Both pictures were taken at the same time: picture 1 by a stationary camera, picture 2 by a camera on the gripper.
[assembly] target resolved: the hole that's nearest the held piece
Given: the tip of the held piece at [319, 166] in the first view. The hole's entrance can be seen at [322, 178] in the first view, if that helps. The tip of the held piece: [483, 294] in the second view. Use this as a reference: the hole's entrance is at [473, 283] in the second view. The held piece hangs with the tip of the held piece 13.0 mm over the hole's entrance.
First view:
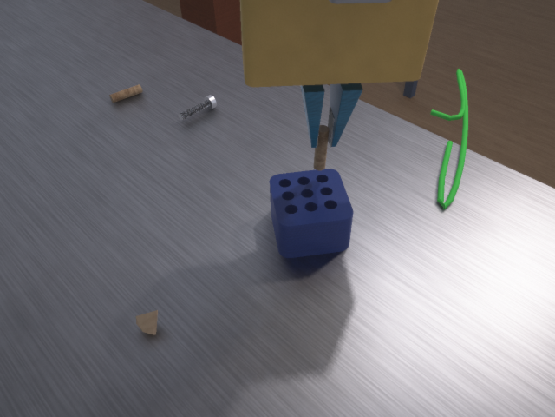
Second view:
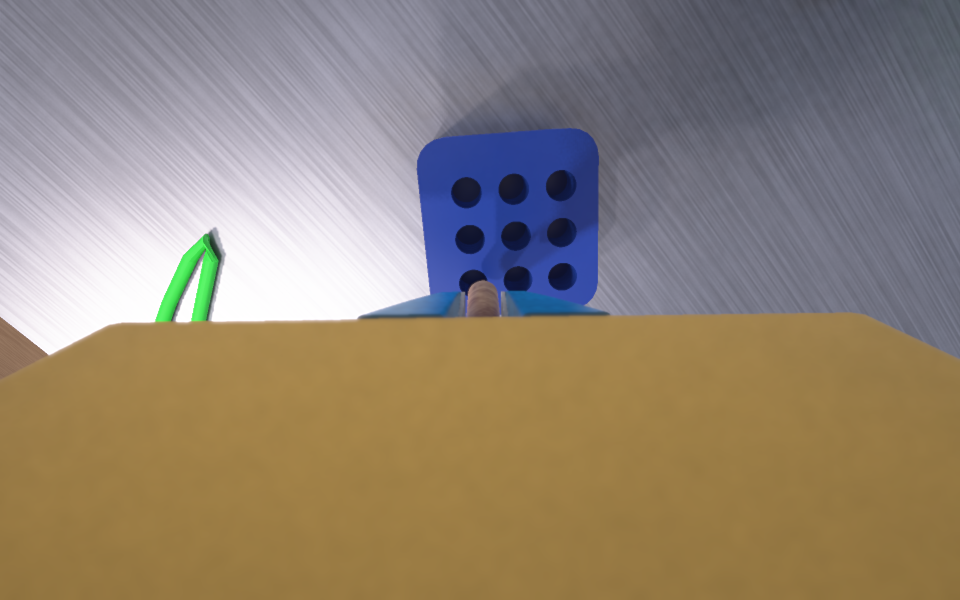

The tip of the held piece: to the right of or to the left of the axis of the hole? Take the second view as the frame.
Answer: right
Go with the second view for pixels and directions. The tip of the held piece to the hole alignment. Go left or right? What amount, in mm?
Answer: 2.9 mm left
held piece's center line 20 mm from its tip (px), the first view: [321, 147]
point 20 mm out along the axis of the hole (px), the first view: [323, 159]
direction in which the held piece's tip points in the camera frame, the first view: [-0.01, 0.72, 0.70]
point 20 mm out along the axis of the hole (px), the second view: [474, 301]
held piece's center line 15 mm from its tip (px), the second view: [483, 310]
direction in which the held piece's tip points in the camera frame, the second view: [0.01, -0.32, 0.95]
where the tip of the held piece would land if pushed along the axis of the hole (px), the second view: [481, 283]
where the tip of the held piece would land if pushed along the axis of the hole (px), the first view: [318, 178]
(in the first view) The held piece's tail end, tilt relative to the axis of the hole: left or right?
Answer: right
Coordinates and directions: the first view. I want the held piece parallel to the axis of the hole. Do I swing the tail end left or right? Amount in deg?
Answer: 2 deg left
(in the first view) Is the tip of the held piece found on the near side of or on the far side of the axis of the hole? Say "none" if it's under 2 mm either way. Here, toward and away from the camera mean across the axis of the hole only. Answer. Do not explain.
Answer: none
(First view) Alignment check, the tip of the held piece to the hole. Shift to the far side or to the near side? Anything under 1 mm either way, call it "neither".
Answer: neither
